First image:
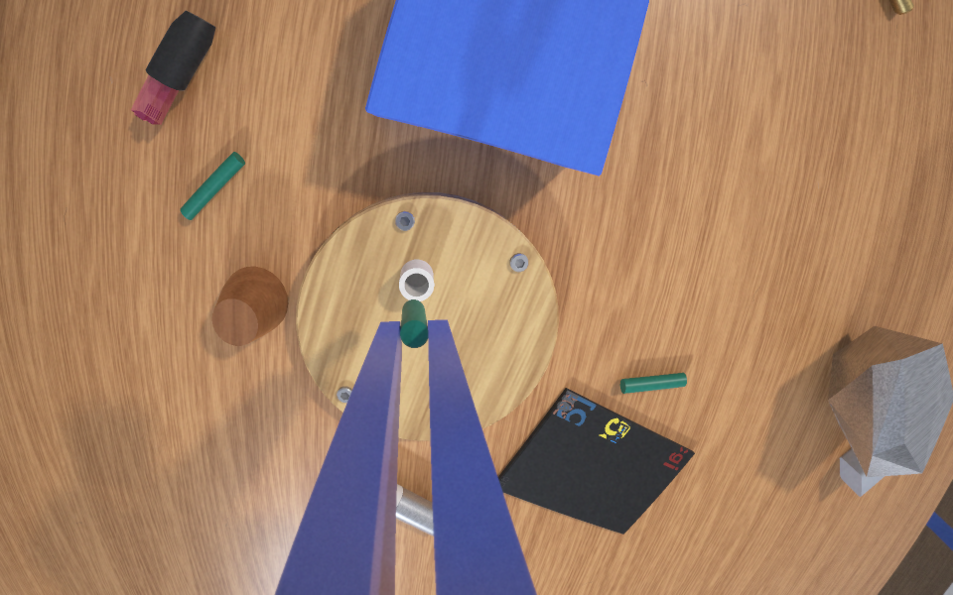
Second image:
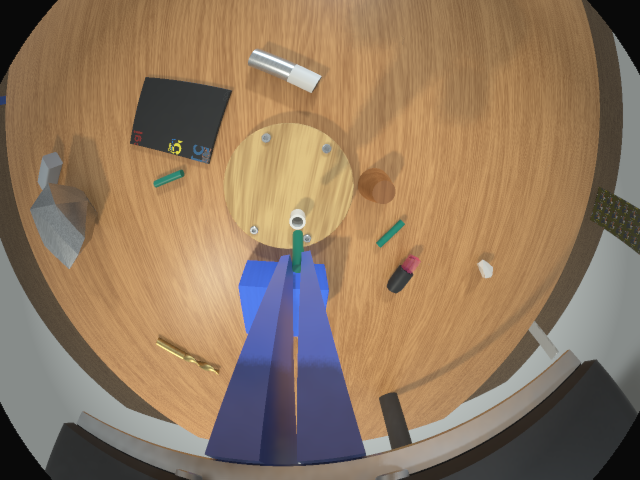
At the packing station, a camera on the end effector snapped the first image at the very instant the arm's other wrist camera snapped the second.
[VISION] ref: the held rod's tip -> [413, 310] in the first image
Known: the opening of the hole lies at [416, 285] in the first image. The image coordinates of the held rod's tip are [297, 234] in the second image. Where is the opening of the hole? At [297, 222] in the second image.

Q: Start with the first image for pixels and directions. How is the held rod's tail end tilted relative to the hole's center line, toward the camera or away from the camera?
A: Toward

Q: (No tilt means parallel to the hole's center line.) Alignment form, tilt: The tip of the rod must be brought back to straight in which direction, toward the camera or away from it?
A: The tip must be brought back 10° toward the camera.

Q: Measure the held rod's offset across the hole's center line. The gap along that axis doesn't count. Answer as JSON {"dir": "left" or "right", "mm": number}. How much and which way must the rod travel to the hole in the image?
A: {"dir": "right", "mm": 1}

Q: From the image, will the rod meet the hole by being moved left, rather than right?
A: No

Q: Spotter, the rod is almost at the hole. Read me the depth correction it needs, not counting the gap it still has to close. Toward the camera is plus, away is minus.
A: +1 mm
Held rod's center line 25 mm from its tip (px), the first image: [414, 329]
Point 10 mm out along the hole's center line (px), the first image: [416, 294]
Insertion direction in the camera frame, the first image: [-0.10, -0.32, 0.94]
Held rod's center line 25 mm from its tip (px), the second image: [298, 262]
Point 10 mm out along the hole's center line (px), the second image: [297, 228]
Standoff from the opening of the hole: 21 mm
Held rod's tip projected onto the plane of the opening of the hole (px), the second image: [298, 220]
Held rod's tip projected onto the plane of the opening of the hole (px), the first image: [414, 287]
